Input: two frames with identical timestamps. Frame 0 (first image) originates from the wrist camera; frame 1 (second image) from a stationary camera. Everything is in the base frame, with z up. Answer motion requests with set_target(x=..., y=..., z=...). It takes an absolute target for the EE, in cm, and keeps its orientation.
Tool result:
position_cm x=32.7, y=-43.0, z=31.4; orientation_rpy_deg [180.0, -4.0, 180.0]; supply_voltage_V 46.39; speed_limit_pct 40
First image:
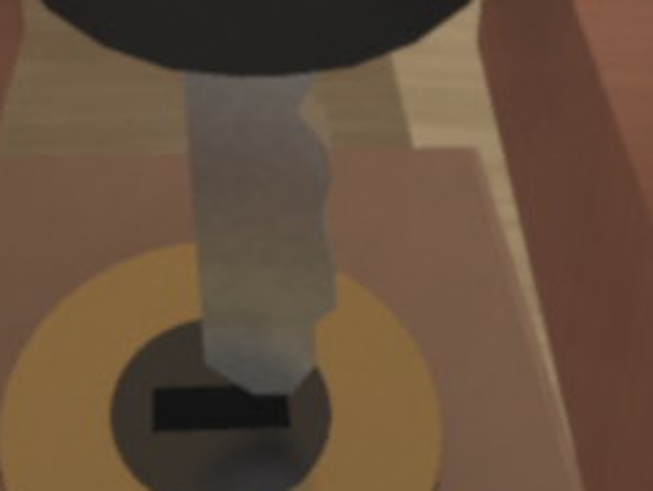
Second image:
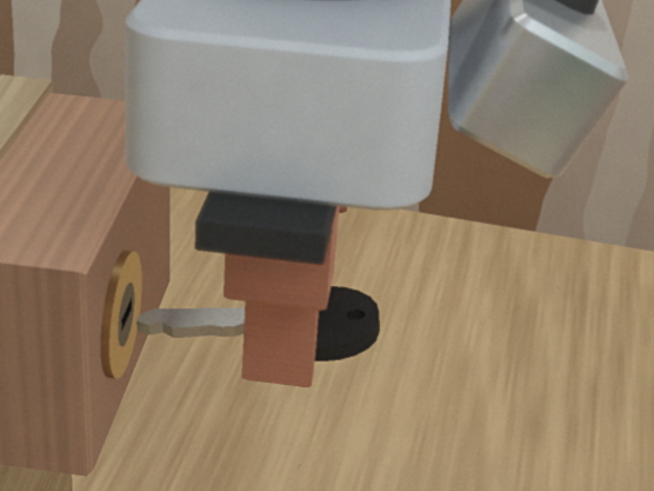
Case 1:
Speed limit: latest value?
40%
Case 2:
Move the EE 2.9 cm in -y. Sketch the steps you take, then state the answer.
Now at x=32.7, y=-43.0, z=31.4
Move by x=0.0, y=-2.9, z=0.0
x: 32.7 + 0.0 = 32.7
y: -43.0 - 2.9 = -45.9
z: 31.4 + 0.0 = 31.4
Final answer: set_target(x=32.7, y=-45.9, z=31.4)
